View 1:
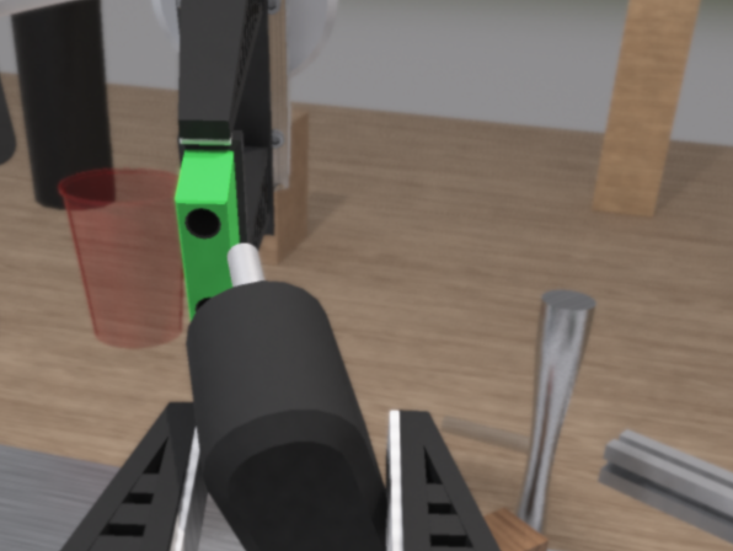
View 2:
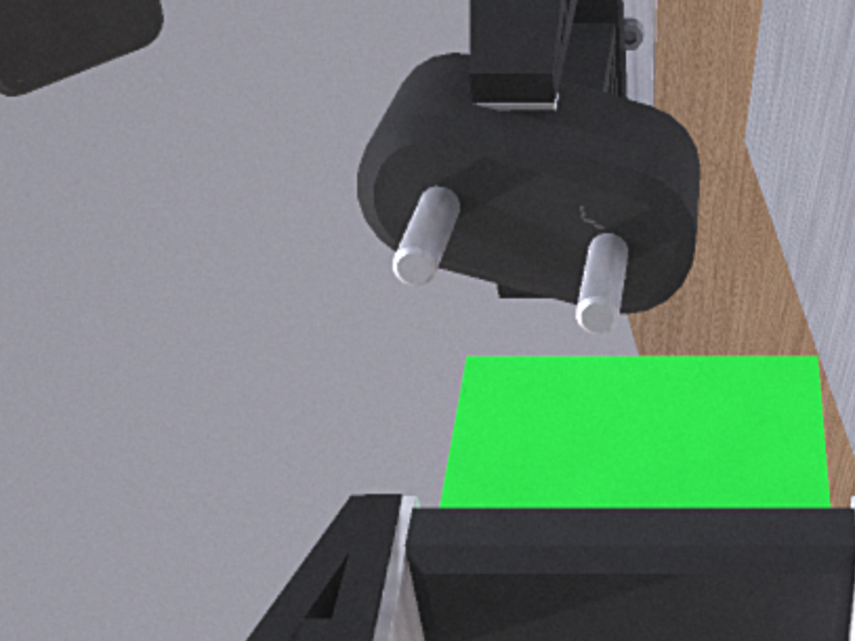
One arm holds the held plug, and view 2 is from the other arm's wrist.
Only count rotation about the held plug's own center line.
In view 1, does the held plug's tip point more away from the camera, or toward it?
away
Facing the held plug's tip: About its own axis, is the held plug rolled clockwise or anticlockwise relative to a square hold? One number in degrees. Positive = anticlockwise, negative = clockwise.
-16
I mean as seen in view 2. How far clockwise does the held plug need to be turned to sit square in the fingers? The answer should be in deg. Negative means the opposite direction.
-16
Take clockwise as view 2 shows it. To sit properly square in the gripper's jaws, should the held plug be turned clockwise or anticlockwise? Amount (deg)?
anticlockwise, 16°
